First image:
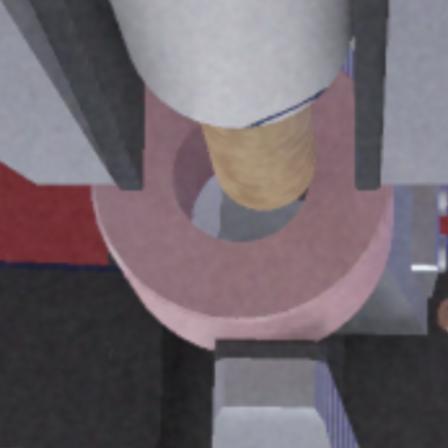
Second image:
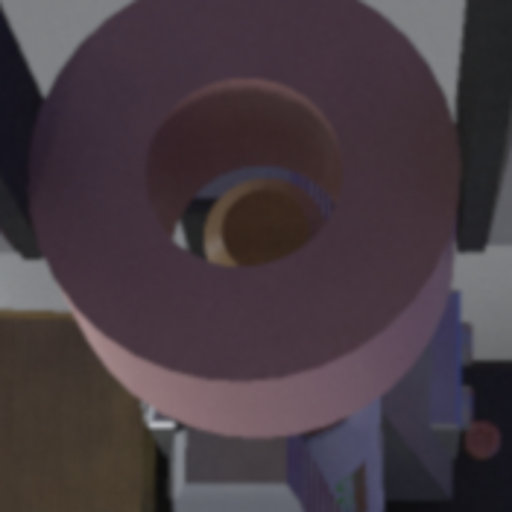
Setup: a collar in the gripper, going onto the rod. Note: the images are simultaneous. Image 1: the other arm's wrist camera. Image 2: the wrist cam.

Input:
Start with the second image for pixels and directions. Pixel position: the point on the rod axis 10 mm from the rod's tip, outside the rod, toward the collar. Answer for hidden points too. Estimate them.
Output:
(252,170)
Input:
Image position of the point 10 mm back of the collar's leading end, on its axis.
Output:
(246,184)
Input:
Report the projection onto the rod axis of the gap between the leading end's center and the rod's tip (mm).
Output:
2.2 mm
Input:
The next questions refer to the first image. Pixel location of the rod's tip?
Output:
(265,165)
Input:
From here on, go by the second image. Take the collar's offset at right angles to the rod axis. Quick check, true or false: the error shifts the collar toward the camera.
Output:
True
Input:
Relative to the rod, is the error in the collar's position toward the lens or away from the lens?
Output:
Toward the lens
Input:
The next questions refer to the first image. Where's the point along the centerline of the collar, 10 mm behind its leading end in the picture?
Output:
(253,214)
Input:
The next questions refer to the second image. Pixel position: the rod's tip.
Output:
(264,231)
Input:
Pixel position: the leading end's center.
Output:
(261,250)
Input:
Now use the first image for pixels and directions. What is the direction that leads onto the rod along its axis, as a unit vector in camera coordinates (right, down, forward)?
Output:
[0.00, -0.11, -0.99]
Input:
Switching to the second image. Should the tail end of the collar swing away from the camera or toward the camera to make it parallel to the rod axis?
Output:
toward
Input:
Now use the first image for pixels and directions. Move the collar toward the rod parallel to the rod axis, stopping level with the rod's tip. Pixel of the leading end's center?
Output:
(238,165)
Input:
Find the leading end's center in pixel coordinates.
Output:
(241,175)
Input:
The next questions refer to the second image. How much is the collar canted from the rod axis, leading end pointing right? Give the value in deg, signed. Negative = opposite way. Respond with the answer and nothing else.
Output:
0
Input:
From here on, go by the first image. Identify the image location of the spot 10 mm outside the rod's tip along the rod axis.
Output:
(272,205)
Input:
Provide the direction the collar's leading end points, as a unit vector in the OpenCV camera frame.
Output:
[-0.03, -0.12, -0.99]
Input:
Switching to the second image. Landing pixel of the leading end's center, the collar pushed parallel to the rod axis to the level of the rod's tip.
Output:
(263,262)
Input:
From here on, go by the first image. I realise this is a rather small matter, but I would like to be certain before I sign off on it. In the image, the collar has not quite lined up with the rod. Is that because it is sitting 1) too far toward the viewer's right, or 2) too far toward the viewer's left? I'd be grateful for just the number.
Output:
2
